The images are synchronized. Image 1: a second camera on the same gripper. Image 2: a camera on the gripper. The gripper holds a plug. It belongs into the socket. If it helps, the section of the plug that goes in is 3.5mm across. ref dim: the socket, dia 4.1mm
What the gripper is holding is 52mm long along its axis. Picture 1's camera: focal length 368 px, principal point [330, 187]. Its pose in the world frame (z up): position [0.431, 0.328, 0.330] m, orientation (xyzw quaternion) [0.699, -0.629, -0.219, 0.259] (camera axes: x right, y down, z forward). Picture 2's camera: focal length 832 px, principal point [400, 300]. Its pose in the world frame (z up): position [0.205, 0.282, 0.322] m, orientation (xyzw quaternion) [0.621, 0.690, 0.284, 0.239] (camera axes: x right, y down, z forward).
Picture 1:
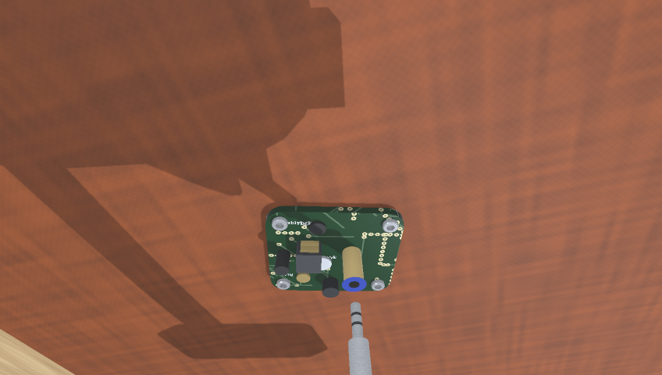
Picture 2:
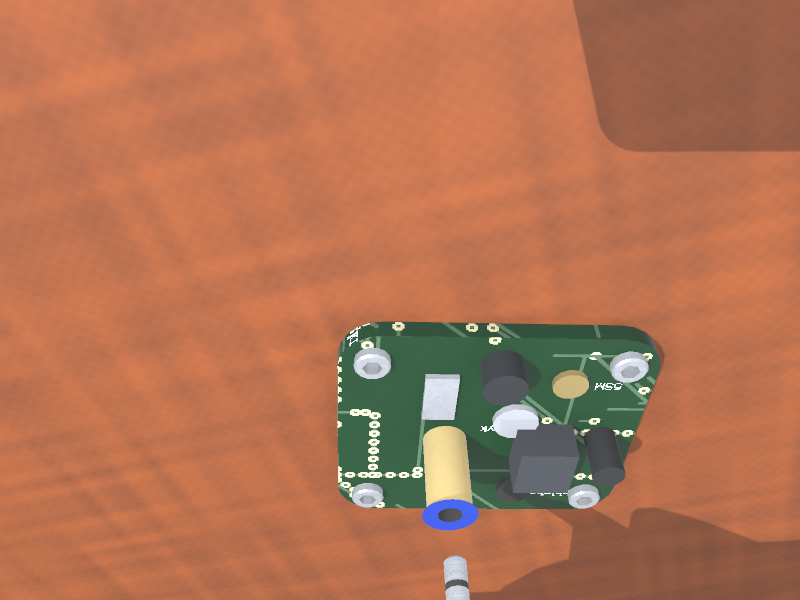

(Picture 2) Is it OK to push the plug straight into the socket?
Yes. It's lined up and straight, so slide it straight in.
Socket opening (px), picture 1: [354, 284]
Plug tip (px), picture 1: [355, 303]
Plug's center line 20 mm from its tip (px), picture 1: [359, 361]
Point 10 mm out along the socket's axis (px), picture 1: [356, 308]
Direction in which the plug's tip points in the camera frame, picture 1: [-0.02, -0.63, 0.77]
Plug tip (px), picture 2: [454, 559]
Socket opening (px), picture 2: [450, 515]
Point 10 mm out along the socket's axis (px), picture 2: [454, 572]
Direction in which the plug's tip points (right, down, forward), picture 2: [-0.02, -0.69, 0.72]
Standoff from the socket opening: 7.9 mm
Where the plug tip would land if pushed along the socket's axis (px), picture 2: [451, 514]
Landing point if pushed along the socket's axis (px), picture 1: [353, 284]

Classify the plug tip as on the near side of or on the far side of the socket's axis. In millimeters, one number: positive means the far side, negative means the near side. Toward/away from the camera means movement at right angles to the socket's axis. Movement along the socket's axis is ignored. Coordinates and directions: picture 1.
+0.2
